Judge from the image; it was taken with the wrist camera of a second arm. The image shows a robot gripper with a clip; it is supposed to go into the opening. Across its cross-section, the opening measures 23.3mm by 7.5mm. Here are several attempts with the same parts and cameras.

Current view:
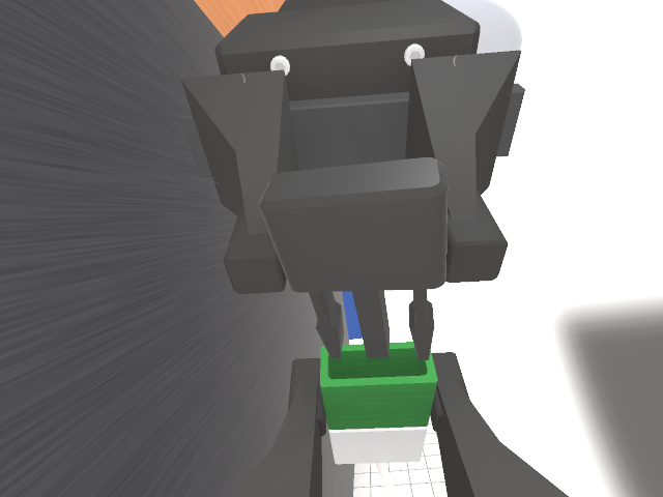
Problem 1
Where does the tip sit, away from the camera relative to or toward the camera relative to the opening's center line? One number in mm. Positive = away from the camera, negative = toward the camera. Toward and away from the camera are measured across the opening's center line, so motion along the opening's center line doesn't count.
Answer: -2.4

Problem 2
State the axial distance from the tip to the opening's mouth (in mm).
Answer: 11.0

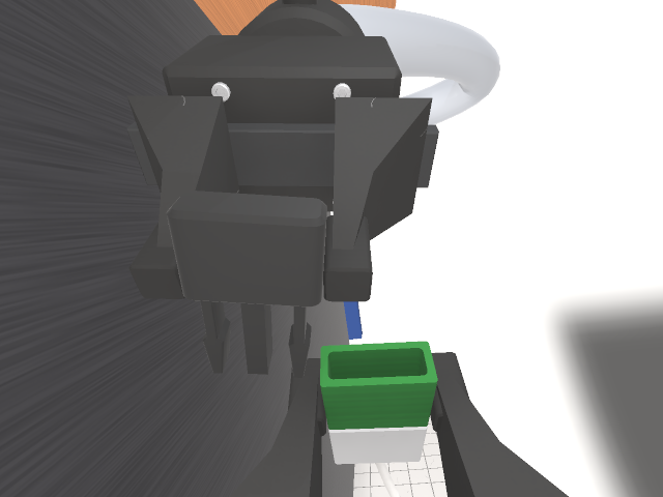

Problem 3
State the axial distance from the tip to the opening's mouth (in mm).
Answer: 3.9

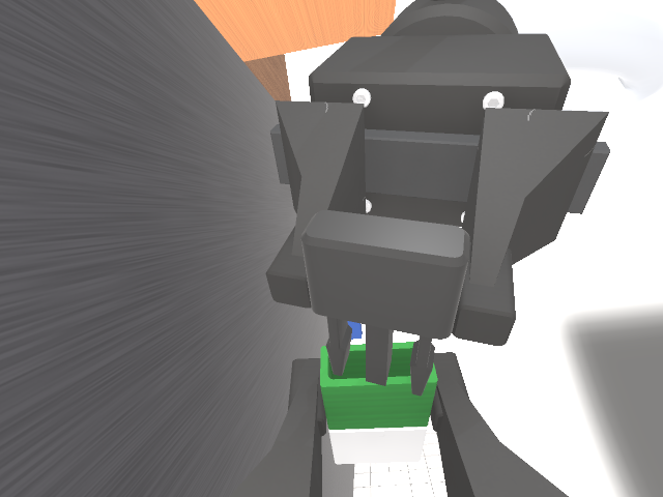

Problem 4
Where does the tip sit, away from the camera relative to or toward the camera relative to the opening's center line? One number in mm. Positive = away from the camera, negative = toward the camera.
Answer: -2.3

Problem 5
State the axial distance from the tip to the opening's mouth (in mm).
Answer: 0.3

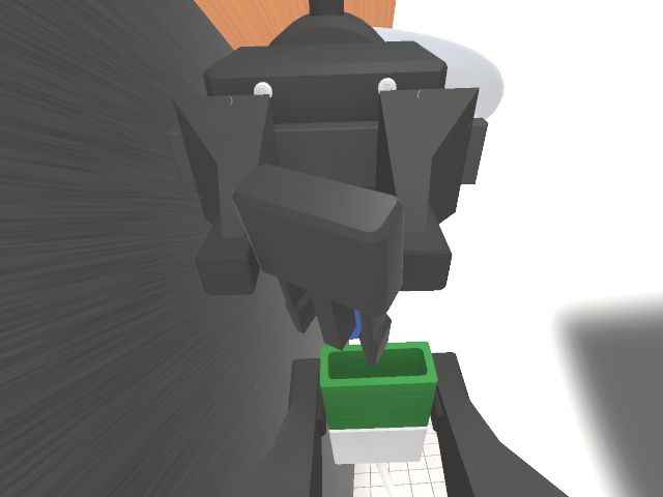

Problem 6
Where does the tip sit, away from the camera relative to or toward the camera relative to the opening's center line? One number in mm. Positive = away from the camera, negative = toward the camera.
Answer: 1.9

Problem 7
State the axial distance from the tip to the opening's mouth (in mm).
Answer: 8.9

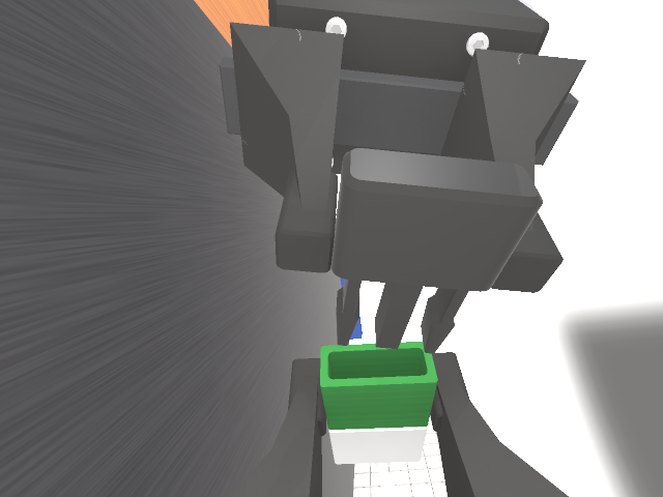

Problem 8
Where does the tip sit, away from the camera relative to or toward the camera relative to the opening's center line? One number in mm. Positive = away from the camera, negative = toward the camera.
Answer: -0.8

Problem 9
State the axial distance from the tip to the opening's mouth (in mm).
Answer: 12.6

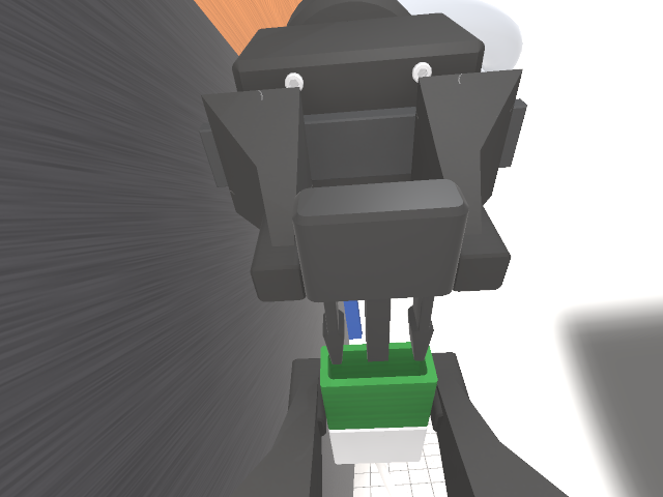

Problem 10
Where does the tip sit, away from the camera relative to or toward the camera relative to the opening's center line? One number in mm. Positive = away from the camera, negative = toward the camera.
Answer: 0.0

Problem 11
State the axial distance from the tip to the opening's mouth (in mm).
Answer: 5.9

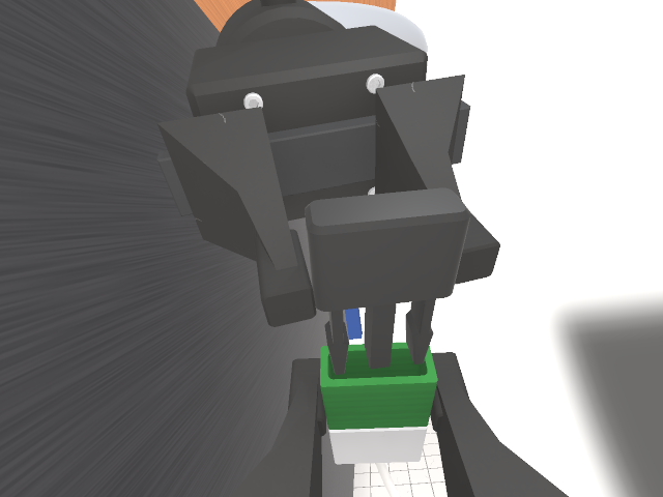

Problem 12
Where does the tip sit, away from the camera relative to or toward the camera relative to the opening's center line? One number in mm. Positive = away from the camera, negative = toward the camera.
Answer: 0.0

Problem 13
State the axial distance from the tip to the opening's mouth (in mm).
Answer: 2.9

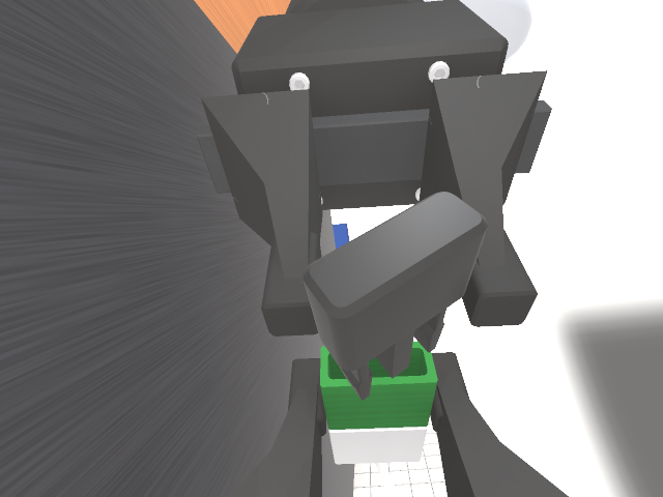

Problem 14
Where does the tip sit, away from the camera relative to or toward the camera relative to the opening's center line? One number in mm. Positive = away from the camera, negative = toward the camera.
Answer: -2.6

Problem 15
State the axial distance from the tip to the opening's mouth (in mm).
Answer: 5.6
